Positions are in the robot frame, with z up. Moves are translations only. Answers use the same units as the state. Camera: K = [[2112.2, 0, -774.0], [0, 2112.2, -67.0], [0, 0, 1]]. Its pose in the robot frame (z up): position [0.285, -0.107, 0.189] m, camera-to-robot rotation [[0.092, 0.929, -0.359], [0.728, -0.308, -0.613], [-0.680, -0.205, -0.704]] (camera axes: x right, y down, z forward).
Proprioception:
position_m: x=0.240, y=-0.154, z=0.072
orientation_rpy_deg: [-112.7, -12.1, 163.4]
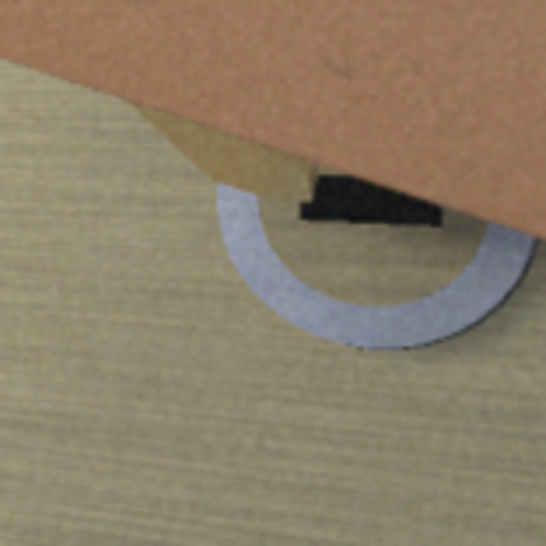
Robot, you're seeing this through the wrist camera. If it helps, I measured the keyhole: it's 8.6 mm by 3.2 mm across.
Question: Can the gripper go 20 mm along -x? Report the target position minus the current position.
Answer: x=-0.020, y=0.000, z=0.000
